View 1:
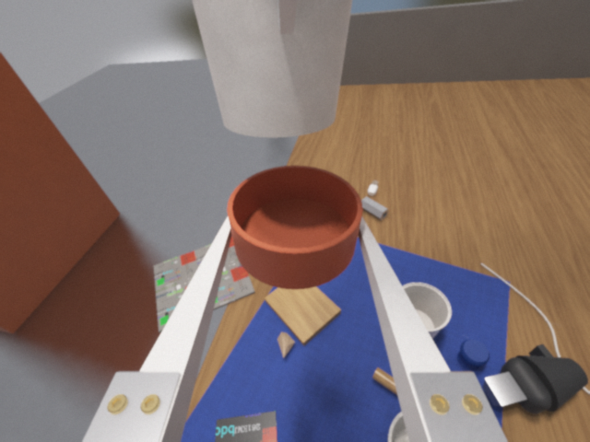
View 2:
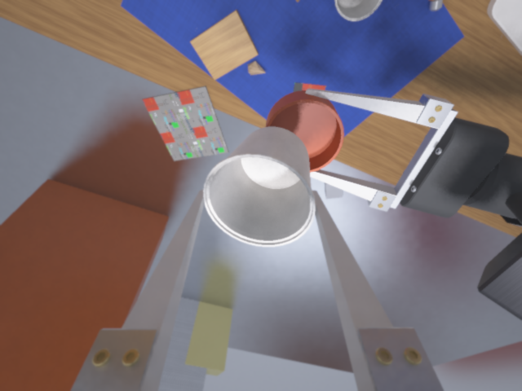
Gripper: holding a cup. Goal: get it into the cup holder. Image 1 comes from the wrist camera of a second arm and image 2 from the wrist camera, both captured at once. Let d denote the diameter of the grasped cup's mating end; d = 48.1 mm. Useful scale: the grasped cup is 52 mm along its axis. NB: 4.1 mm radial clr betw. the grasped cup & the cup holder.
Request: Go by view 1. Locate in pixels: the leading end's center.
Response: [279, 118]

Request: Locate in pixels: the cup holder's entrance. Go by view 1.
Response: [295, 201]

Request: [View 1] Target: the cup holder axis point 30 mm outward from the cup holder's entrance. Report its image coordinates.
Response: [295, 141]

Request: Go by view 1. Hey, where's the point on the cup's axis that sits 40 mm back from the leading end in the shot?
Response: [273, 5]

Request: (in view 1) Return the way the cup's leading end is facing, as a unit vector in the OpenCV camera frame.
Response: [0.02, 0.82, 0.58]

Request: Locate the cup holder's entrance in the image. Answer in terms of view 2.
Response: [303, 139]

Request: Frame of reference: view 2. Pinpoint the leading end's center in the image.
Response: [273, 160]

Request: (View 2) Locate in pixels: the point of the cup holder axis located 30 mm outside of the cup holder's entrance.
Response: [306, 158]

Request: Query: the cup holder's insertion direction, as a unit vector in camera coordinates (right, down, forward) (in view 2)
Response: [0.07, -0.59, 0.81]

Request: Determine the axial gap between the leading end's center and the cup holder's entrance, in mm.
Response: 29.6 mm

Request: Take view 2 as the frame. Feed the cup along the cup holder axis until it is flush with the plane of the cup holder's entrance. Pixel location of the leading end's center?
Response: [274, 142]

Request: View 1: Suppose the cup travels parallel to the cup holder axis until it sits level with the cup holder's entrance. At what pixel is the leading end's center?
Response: [281, 174]

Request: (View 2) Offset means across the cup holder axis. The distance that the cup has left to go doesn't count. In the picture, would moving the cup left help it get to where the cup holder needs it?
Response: No

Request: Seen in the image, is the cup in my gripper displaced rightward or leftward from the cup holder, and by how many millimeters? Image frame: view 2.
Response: Leftward, 22.3 mm

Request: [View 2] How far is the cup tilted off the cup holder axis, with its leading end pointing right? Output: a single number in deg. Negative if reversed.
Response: +8

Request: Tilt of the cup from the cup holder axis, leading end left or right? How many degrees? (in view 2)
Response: right, 8°

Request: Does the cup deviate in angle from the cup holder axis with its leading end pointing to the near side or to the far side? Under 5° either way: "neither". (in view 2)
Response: neither

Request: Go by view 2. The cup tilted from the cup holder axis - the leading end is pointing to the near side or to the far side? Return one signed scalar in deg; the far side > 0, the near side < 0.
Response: +1

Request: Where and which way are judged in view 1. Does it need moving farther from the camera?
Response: No.

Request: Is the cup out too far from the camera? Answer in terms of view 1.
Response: Yes

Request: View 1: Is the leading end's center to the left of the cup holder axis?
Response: yes

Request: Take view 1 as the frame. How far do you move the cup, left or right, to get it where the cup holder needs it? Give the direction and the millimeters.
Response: 6.1 mm right
